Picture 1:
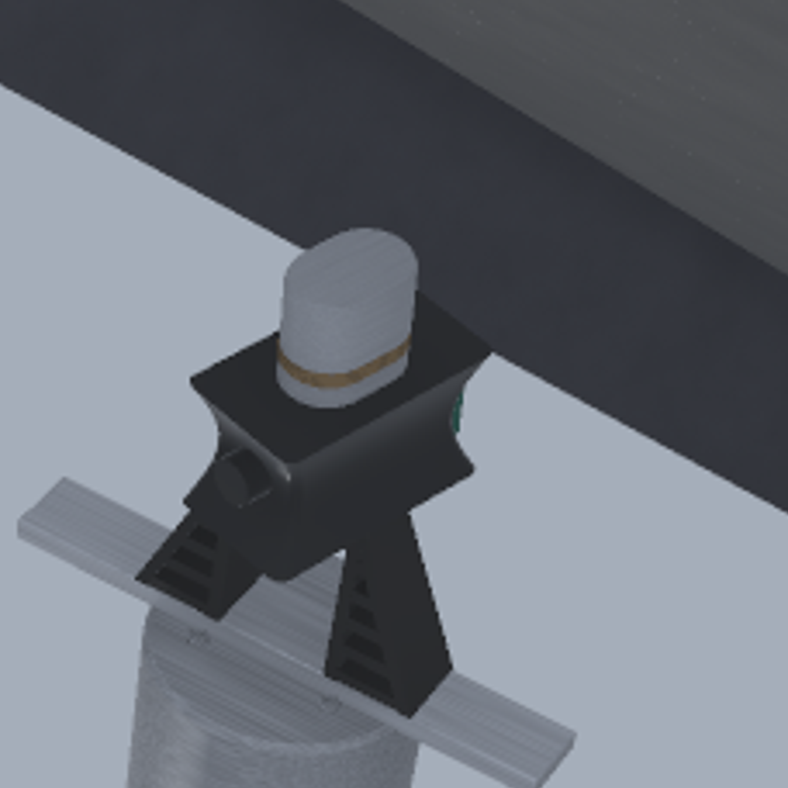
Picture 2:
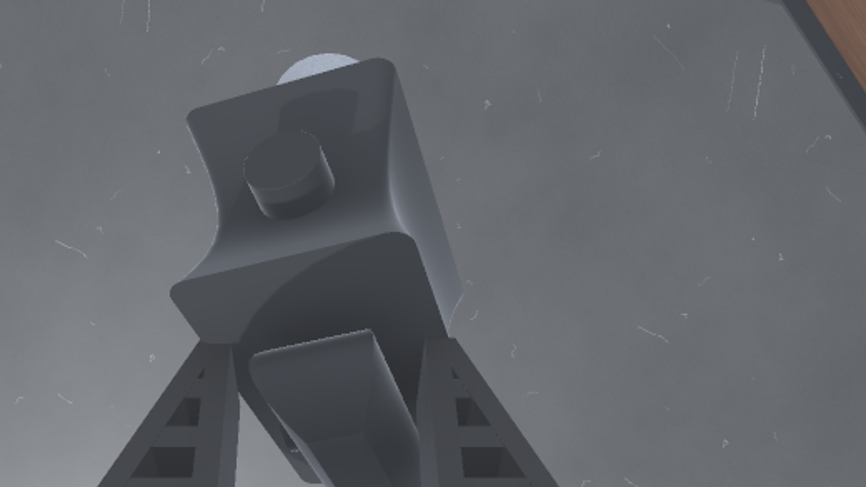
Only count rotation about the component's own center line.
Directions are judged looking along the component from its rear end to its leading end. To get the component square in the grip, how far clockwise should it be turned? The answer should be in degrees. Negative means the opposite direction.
+18
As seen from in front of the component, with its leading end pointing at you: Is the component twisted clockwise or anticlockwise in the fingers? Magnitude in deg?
18 degrees clockwise
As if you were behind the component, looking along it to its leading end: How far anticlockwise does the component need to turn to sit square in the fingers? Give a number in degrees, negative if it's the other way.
-18
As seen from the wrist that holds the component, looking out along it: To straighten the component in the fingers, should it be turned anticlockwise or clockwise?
Clockwise
